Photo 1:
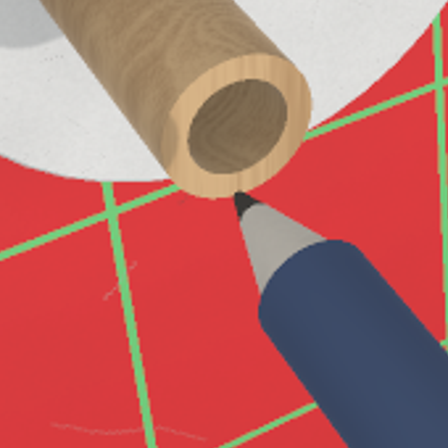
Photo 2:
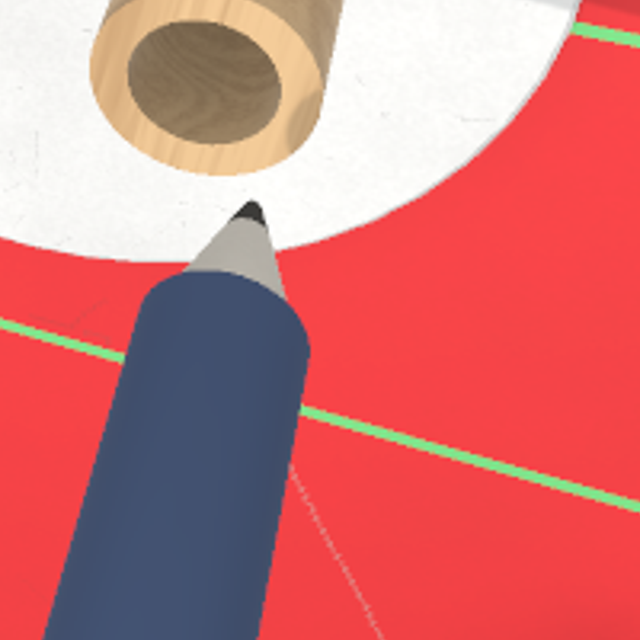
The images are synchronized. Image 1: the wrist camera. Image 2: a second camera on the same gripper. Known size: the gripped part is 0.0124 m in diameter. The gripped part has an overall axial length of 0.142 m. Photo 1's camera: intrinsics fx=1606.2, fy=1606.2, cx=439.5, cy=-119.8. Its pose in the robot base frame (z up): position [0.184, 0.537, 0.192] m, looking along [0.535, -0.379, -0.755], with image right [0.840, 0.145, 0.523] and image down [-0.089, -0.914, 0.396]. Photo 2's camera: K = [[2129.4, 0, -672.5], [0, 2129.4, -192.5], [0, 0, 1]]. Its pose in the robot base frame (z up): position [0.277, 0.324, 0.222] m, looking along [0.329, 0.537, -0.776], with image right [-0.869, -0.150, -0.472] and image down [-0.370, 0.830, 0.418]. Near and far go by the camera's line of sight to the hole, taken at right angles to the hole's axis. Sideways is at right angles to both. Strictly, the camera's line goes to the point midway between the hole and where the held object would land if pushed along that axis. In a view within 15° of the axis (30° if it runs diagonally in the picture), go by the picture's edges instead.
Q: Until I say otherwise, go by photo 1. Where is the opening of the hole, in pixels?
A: [238, 127]
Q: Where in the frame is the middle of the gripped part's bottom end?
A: [238, 195]
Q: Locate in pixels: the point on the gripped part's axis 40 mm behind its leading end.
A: [427, 436]
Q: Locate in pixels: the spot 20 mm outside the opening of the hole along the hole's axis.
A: [317, 221]
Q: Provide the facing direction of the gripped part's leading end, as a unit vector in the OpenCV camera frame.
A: [-0.52, -0.40, 0.76]
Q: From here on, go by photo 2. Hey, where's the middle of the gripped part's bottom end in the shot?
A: [253, 206]
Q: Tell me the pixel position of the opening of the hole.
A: [203, 83]
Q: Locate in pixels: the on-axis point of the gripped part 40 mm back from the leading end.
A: [175, 532]
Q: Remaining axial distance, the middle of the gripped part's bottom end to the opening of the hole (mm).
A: 14 mm
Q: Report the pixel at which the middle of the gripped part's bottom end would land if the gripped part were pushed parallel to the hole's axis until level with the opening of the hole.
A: [274, 119]
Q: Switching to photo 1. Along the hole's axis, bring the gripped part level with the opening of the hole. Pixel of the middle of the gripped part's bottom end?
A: [187, 131]
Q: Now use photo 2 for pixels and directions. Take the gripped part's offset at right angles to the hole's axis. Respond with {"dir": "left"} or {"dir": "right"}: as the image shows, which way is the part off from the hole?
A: {"dir": "right"}
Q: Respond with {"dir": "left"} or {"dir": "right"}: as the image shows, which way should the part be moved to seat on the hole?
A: {"dir": "left"}
